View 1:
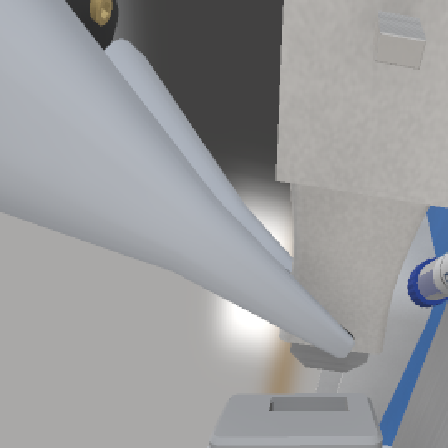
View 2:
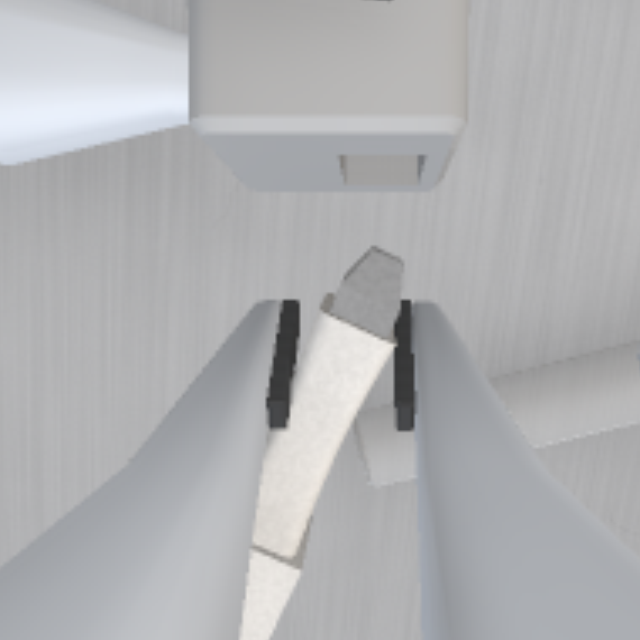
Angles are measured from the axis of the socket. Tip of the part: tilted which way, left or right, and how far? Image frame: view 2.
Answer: 25° to the right
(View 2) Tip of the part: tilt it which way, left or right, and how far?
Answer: 25° to the left
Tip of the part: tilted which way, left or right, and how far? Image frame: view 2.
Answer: 25° to the right
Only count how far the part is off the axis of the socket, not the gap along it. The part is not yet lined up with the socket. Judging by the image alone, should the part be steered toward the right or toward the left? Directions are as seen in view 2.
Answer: Toward the left
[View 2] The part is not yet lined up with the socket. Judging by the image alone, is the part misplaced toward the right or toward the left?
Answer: Toward the right
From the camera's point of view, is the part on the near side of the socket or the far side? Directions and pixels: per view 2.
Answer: The far side.
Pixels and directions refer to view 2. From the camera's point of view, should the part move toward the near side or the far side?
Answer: Toward the near side.
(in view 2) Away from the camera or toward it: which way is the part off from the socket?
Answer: away
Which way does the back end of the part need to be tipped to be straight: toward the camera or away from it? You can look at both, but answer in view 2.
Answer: The back end needs to be tipped toward the camera.
